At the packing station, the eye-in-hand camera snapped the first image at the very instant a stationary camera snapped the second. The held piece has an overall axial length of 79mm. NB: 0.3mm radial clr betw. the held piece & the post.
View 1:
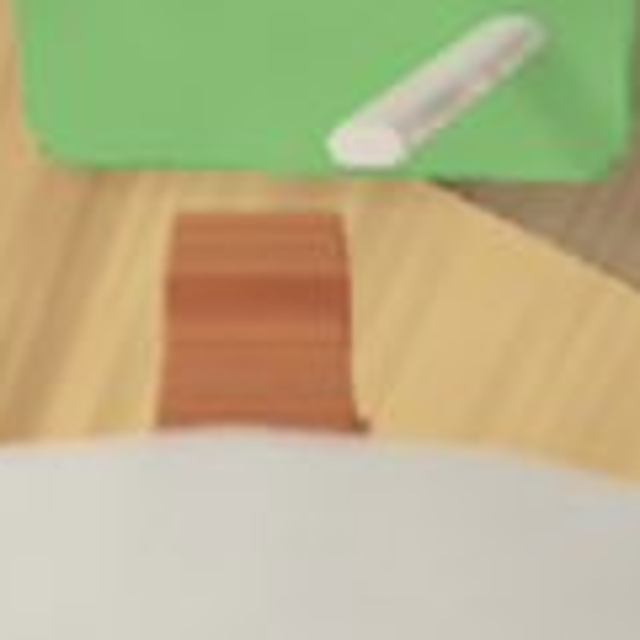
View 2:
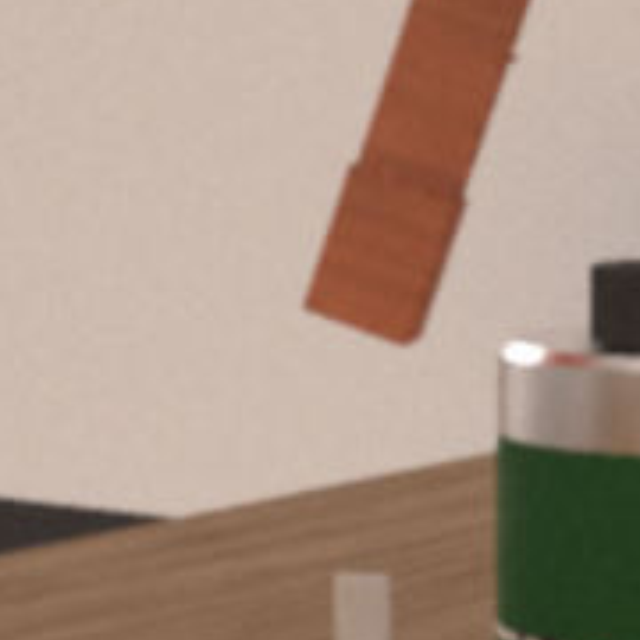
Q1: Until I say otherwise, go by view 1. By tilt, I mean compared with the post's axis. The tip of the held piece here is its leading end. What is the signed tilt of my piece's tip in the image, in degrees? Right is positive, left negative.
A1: -19°

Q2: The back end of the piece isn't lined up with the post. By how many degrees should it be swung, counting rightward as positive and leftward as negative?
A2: -19°

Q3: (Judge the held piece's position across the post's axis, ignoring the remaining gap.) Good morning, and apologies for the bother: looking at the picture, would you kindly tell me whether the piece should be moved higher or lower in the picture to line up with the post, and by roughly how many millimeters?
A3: Higher, by 3.2 mm

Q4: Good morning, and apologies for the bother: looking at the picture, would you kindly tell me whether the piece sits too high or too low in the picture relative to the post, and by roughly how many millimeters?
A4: Too low, by 3.2 mm

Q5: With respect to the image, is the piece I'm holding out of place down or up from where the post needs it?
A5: down

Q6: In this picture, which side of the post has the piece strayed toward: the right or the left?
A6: It has strayed toward the right.
